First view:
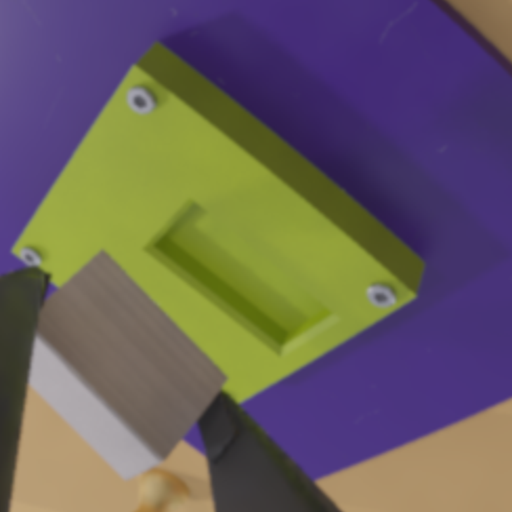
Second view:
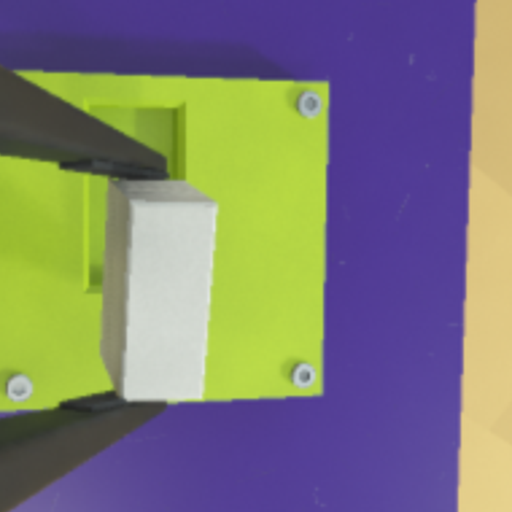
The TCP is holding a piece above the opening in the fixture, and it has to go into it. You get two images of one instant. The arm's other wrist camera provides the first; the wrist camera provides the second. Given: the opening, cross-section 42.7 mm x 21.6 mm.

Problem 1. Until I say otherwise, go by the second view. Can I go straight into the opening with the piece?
No. Tilt the piece's tail end 2 degrees right and 10 degrees up in the image, pivoting on its leading end. Shift the piece 5.6 mm right and 14.2 mm up in the image. Then slide it straight in.
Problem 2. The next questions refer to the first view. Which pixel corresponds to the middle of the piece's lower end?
[149, 327]
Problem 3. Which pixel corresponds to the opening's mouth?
[239, 283]
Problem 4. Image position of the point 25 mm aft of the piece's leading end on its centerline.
[79, 403]
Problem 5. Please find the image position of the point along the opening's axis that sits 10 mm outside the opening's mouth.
[224, 312]
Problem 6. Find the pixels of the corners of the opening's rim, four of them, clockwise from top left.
[192, 205], [331, 318], [280, 351], [149, 249]
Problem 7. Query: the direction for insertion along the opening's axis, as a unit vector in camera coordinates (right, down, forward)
[0.45, -0.67, 0.58]
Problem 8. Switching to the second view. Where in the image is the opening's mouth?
[135, 196]
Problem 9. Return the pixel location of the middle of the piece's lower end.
[140, 267]
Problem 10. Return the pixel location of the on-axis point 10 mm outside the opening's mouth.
[144, 196]
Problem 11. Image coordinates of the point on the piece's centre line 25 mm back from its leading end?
[167, 303]
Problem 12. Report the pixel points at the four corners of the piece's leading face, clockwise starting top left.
[110, 181], [180, 182], [169, 349], [102, 350]
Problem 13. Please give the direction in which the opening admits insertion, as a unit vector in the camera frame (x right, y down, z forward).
[-0.23, -0.08, 0.97]
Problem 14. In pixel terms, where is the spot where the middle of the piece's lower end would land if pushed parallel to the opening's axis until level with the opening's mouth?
[111, 257]
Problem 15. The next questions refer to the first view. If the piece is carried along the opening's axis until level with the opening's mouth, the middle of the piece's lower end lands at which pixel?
[204, 235]
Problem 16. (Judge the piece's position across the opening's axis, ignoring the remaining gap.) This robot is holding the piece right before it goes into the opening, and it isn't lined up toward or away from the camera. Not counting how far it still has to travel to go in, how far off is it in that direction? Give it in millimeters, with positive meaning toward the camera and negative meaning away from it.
+8.7 mm
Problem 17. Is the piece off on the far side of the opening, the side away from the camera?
No
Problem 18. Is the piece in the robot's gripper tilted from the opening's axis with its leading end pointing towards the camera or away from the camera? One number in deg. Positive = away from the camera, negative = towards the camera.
4
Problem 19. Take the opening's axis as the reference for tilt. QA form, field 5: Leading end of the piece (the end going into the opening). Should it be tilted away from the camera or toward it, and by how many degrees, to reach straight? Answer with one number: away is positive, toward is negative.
-4°
